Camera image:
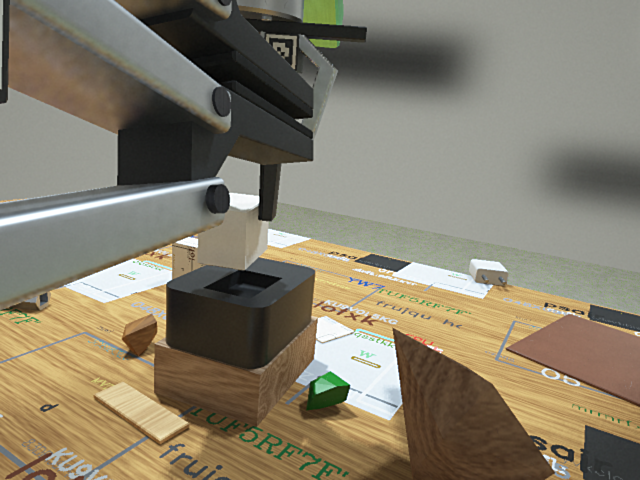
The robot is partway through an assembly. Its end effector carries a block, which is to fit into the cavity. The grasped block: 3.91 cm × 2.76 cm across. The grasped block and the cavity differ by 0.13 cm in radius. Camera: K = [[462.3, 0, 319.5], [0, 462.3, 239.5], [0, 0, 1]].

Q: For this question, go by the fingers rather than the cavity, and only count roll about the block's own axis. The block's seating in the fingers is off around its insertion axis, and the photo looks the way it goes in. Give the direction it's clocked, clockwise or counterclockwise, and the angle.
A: clockwise, 7°
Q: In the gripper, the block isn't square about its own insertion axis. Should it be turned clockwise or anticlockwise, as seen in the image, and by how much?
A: anticlockwise, 7°
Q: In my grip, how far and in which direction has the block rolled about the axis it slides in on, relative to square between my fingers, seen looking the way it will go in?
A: 7° clockwise
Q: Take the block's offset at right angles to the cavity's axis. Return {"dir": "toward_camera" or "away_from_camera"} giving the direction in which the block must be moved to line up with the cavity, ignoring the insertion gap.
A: {"dir": "toward_camera"}
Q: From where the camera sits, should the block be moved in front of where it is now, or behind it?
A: in front
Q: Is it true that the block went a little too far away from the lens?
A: Yes
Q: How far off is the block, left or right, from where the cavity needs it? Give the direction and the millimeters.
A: 7 mm left
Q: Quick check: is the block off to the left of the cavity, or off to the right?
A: It's off to the left.
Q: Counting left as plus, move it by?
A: -7 mm
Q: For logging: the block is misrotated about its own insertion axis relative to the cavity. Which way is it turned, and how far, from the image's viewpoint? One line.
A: counterclockwise 9 degrees
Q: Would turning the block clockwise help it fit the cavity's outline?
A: Yes.
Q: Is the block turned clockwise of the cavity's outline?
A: No.
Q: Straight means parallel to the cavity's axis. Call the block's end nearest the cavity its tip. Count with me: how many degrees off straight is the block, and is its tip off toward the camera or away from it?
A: 3 degrees, away from the camera.
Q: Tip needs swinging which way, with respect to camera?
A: Toward the camera.
